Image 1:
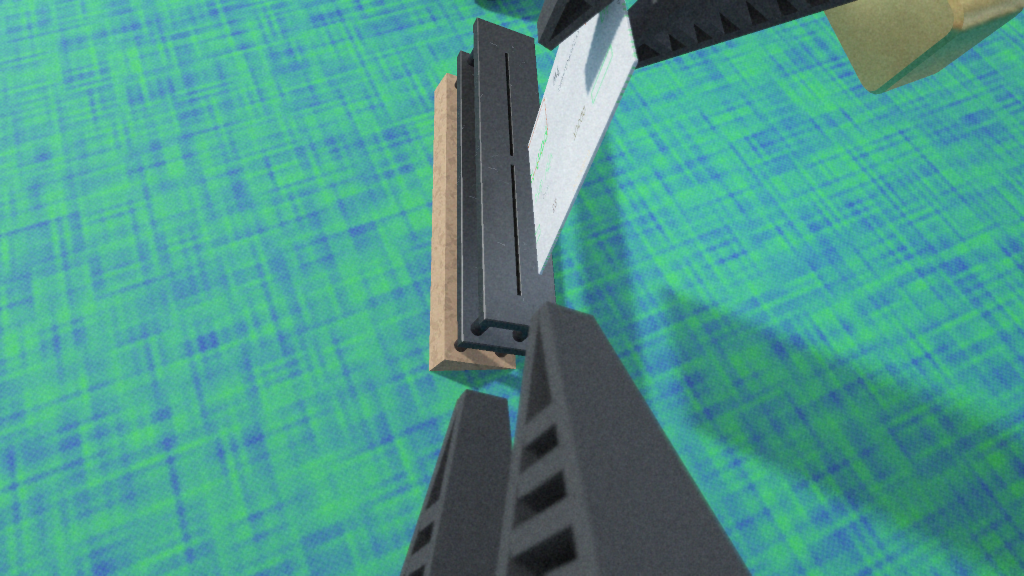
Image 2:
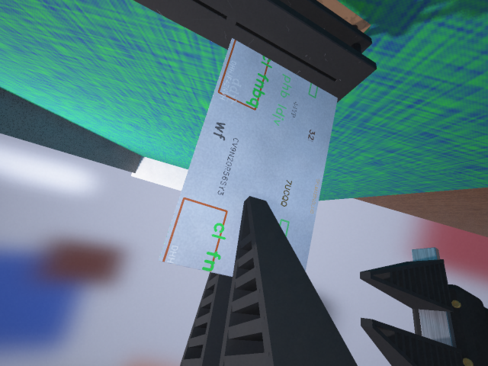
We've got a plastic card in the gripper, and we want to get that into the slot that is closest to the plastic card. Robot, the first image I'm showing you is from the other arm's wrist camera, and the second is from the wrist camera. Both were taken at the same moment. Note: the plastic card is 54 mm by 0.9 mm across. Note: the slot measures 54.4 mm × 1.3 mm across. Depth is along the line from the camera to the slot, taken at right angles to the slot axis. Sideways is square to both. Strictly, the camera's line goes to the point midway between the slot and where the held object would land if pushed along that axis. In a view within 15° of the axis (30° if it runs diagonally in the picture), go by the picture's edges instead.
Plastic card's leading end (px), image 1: [534, 206]
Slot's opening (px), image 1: [515, 226]
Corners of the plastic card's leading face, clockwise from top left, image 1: [528, 148], [530, 148], [541, 271], [538, 271]
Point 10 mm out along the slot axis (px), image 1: [528, 211]
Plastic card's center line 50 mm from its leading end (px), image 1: [574, 96]
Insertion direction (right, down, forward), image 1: [-0.44, 0.44, 0.78]
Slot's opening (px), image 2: [290, 54]
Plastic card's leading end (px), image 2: [288, 70]
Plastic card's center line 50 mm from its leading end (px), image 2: [261, 179]
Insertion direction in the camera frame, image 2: [0.13, -0.88, 0.45]
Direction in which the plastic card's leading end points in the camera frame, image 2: [0.25, -0.94, 0.24]
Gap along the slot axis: 1.2 cm
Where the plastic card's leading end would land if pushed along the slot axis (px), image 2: [290, 52]
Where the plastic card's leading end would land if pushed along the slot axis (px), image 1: [518, 225]
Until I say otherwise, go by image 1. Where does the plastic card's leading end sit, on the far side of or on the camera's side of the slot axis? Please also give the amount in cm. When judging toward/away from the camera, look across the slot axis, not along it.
Far side, 0.1 cm
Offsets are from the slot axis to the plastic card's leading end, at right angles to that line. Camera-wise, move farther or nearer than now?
Nearer
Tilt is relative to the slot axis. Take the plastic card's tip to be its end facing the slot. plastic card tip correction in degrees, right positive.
-12.6
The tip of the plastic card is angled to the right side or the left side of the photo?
It is angled to the right side.
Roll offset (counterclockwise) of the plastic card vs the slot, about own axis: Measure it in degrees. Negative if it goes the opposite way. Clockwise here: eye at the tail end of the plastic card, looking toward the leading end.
0.0
